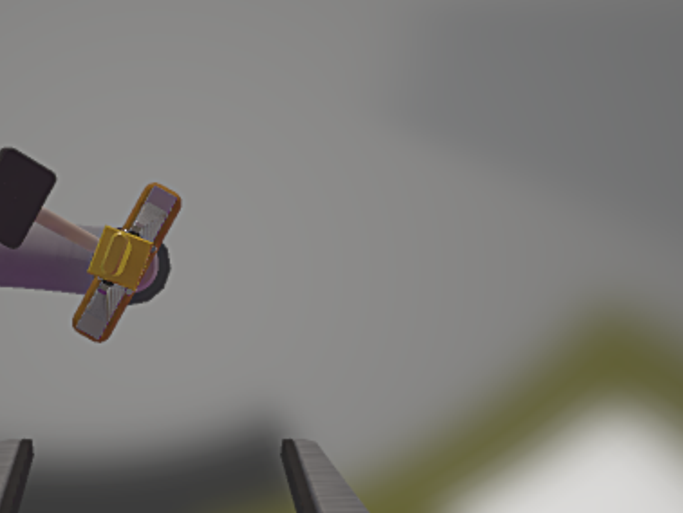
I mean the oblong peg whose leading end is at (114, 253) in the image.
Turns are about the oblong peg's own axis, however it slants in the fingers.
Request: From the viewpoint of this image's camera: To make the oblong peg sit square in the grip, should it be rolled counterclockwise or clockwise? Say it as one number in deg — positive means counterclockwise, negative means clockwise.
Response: -8

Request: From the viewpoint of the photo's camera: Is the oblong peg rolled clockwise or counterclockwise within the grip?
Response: Counterclockwise

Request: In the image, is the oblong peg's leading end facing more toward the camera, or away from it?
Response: Toward
